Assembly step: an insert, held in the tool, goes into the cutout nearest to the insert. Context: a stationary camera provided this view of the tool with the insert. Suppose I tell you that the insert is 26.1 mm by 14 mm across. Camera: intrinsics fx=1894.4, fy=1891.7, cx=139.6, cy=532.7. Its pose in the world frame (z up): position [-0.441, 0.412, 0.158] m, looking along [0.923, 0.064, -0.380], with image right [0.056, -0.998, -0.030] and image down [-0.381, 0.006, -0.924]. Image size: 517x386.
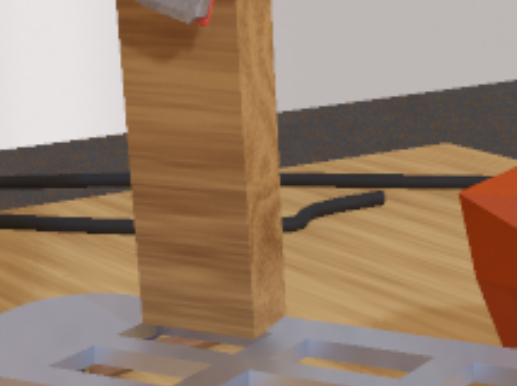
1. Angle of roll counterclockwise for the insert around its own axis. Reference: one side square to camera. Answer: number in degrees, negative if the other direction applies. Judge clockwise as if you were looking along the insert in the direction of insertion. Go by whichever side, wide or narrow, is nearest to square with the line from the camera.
-30

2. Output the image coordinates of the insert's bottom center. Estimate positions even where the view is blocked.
(214, 319)

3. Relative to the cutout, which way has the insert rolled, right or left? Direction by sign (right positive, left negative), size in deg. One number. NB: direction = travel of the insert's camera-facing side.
2

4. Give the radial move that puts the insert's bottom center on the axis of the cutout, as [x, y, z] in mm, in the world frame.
[-2.0, 4.1, 0.0]

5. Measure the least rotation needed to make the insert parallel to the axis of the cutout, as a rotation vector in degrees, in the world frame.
[3, 5, 0]

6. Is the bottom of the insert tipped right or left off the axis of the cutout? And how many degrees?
right, 3°

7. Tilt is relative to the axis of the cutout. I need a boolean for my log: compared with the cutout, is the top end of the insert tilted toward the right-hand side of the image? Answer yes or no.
no

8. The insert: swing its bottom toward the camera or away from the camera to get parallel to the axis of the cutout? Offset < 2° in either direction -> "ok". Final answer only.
toward

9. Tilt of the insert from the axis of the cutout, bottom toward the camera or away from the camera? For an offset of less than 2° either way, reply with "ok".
away

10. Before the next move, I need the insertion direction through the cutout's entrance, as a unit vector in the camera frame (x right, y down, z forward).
[0.03, 0.92, 0.38]

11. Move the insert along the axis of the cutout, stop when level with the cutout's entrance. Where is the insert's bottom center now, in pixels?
(214, 331)

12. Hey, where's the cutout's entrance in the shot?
(194, 334)

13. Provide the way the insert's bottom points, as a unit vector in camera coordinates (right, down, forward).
[0.08, 0.89, 0.45]
